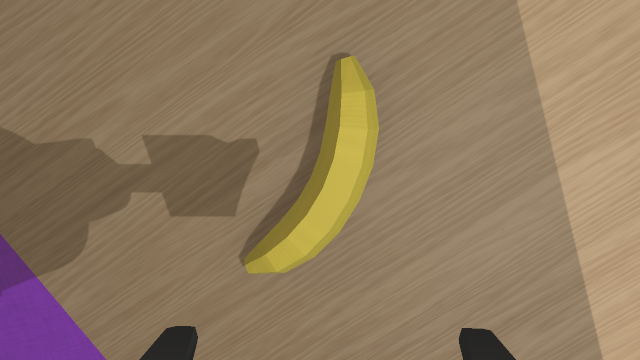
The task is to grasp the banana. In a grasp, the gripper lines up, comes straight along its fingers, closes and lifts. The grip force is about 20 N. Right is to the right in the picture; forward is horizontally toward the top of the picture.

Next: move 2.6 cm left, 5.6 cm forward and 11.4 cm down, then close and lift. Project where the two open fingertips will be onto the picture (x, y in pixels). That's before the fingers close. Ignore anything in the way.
[204, 102] and [344, 102]

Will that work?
No.

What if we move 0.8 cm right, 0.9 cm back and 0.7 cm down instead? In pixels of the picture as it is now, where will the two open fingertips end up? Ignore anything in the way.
[234, 349] and [480, 351]
